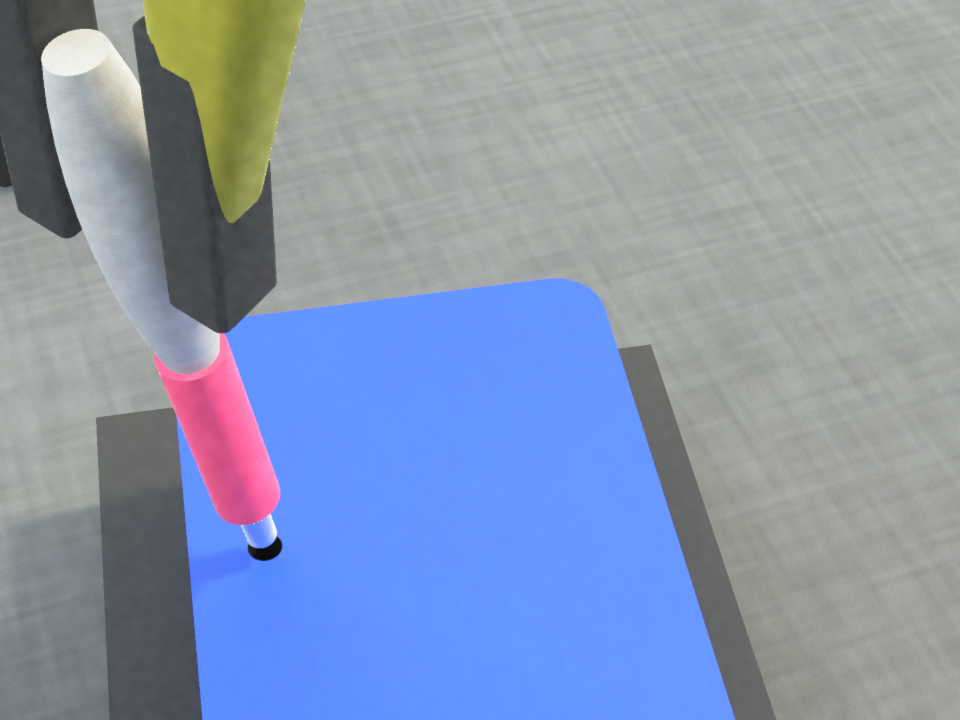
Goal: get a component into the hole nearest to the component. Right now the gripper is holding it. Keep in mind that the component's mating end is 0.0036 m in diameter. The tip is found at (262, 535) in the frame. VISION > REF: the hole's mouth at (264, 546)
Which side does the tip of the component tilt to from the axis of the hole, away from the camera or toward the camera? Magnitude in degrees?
Away, 2°
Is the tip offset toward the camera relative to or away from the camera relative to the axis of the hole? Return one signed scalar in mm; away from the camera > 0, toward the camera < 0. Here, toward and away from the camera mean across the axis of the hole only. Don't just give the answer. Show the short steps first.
Tip at (262, 535), hole at (264, 546)
Gap along the axis ≈ 3.5 mm
Pushed straight in, it lands at (264, 553)
Its miss has a component of 6.9 px toward the camera
Scale that way ≈ 6.83 px/mm
Offset = 6.9 / 6.83 = 1.0 mm
Final answer: -1.0
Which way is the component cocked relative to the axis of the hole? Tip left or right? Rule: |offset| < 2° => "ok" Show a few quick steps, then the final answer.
Tip at (262, 535)
50 mm back along its center line: (150, 246)
If it were straight, that would be at (216, 223)
The difference has a component of 68.2 px left
At about 10.66 px/mm, that's 68.2 / 10.66 = 6.4 mm
Its upper end leans asin(6.4 / 50) = 7° that way, so its tip points right
Final answer: Right
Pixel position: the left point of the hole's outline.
(247, 549)
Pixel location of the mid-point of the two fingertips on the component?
(146, 246)
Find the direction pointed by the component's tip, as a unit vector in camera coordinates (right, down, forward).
[0.11, 0.62, 0.77]
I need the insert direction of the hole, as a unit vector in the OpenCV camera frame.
[-0.01, 0.67, 0.74]
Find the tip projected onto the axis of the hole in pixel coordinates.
(262, 528)
